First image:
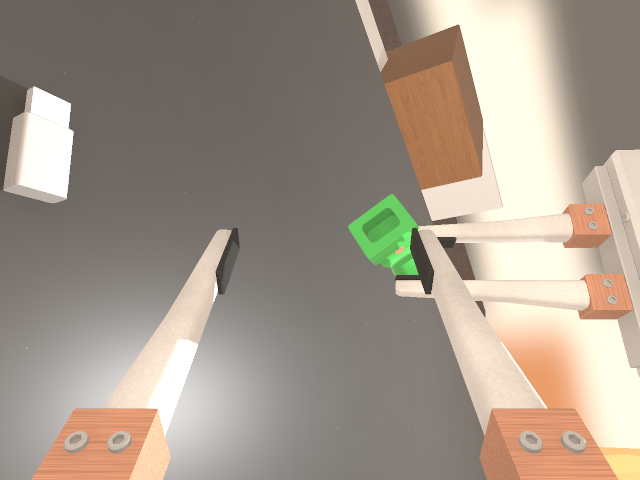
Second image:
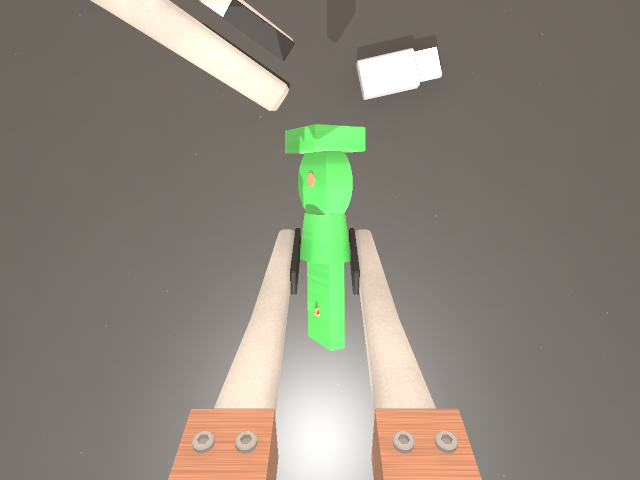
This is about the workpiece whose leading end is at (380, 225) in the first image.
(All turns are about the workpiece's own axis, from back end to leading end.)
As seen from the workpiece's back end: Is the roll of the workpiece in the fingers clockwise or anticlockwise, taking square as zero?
clockwise
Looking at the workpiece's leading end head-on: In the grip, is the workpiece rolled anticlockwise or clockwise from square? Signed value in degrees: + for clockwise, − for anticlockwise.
-30
